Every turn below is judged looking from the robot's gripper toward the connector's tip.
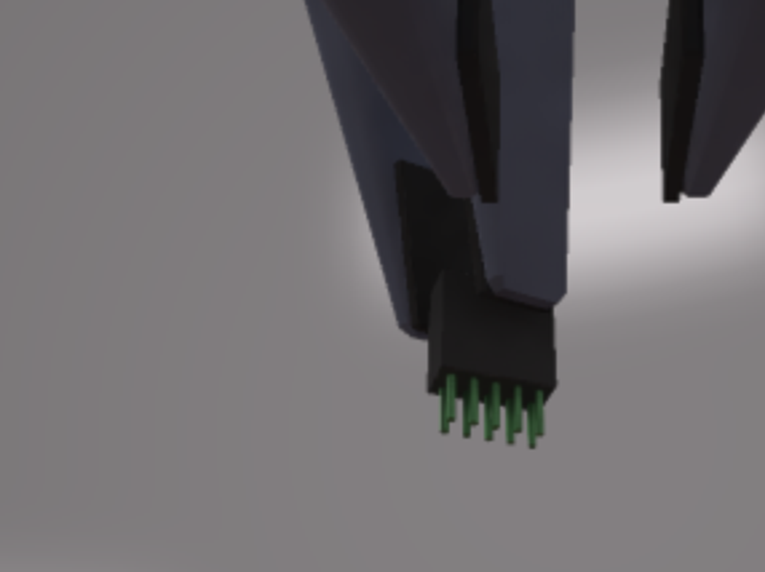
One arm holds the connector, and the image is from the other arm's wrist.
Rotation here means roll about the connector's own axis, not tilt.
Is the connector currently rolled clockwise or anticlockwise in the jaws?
clockwise

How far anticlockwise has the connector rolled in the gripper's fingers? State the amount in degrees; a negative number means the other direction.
-26
